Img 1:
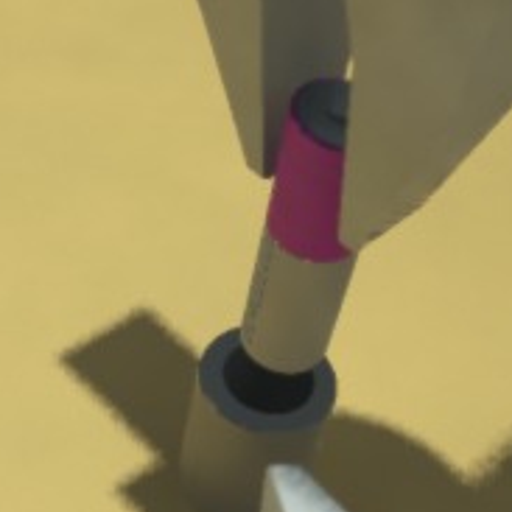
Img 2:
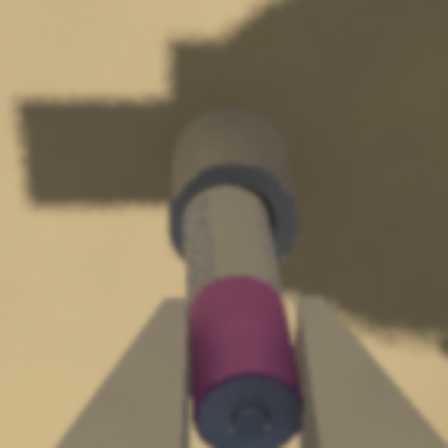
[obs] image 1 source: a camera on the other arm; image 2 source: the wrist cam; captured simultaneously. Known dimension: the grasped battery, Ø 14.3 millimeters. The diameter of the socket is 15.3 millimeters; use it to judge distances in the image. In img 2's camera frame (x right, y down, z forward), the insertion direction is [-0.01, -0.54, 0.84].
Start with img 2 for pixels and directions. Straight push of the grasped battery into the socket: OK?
No. Swing the grasped battery's rear end 3 degrees left and 4 degrees toward the camera, pivoting on its tip. Shift the grasped battery 1 mm right and 3 mm away from the camera. Then guide it straight in.
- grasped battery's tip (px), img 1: [283, 337]
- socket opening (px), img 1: [268, 376]
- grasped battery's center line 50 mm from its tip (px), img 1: [345, 113]
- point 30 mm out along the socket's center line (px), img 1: [303, 247]
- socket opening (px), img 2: [233, 225]
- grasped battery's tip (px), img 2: [225, 223]
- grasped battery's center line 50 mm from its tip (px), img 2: [249, 418]
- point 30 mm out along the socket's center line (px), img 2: [236, 311]
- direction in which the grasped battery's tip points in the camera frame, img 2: [-0.06, -0.60, 0.80]
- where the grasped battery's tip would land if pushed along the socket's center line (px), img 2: [225, 208]
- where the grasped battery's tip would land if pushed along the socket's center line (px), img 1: [277, 362]
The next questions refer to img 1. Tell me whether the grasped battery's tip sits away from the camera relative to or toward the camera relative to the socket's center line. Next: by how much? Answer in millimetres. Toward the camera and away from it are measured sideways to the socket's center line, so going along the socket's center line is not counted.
away, 4 mm
